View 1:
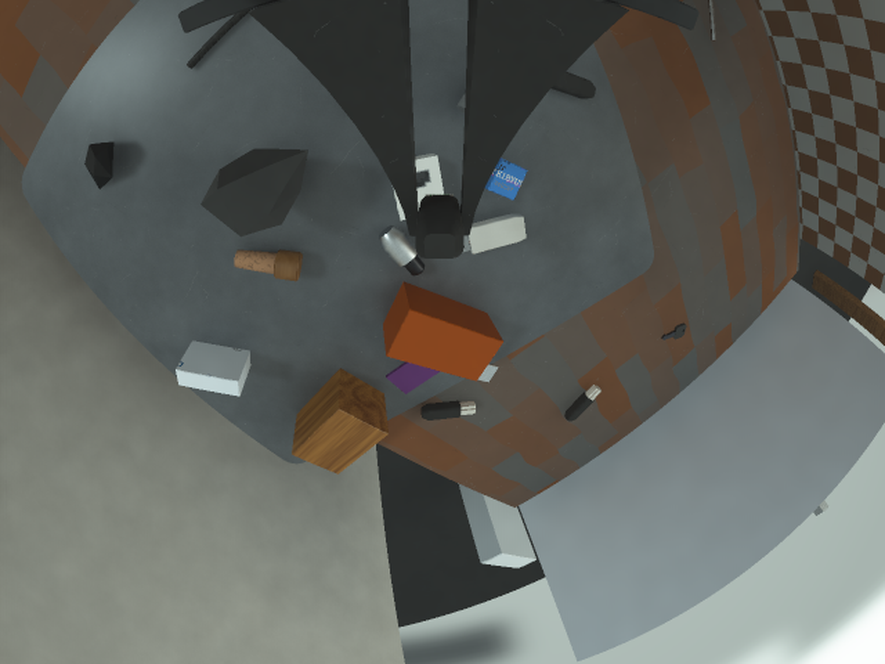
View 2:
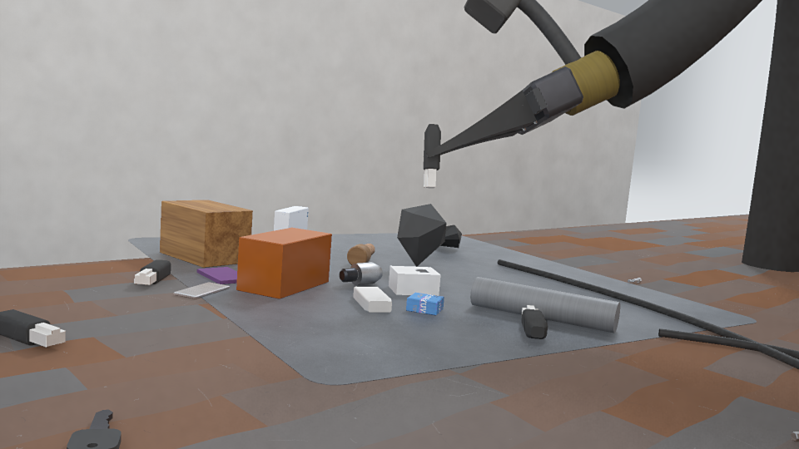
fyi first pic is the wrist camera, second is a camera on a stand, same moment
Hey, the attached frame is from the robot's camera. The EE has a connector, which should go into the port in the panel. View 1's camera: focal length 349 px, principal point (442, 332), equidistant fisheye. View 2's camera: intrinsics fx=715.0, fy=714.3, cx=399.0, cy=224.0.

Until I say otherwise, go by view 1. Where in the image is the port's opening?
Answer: (419, 177)
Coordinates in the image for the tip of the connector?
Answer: (439, 201)
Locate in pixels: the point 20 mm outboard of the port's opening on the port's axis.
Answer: (424, 183)
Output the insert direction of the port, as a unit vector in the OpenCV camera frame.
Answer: [-0.19, -0.55, 0.81]
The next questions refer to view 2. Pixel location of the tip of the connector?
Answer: (430, 187)
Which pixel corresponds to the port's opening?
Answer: (422, 270)
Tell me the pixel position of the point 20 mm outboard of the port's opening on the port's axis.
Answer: (425, 247)
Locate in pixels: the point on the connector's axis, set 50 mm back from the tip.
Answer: (432, 127)
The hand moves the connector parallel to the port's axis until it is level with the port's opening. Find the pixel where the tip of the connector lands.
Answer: (423, 270)
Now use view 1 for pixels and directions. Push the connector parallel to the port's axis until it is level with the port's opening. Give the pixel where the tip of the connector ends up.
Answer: (417, 177)
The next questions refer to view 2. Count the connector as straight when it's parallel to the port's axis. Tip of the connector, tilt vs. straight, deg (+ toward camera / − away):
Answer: 10°
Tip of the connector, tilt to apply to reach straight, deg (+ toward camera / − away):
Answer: -10°
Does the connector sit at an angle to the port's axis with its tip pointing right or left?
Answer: Right
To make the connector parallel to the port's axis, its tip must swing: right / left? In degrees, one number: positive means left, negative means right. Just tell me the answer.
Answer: 3
